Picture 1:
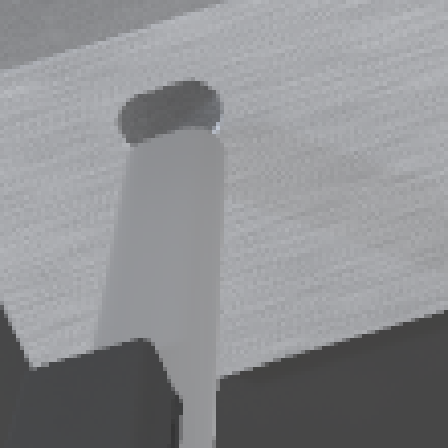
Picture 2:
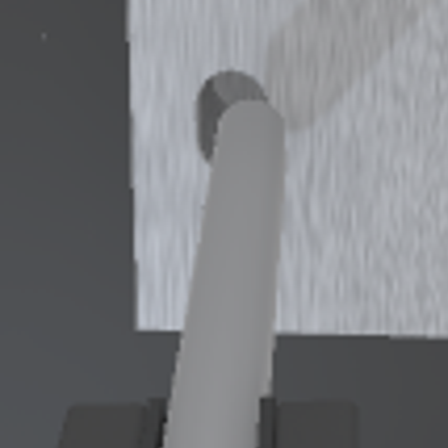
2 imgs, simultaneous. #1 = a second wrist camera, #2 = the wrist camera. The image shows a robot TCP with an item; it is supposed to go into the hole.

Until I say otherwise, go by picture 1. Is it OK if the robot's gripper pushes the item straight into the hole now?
No. Tilt the item's tail end 7° to the right, pivoting on its leading end. Roll it 3° clockwise, as seen from its tail end. Shift the item 4.3 mm toward the viewer. Then push it straight in.
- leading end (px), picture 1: [175, 161]
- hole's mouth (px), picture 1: [170, 118]
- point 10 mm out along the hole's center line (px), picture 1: [173, 141]
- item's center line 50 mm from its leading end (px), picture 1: [157, 323]
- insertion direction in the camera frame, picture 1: [-0.10, -0.46, 0.88]
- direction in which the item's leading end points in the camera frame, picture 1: [0.01, -0.48, 0.88]
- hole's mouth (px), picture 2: [232, 122]
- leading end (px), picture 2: [252, 147]
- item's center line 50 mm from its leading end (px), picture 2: [232, 313]
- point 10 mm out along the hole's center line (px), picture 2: [228, 143]
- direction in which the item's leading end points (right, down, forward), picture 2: [0.01, -0.48, 0.88]
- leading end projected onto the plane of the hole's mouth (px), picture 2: [254, 127]
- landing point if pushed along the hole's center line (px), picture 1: [172, 138]
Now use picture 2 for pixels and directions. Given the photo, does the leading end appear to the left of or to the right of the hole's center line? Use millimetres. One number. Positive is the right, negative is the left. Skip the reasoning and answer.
+4.3
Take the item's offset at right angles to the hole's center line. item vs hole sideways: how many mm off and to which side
4.3 mm, right
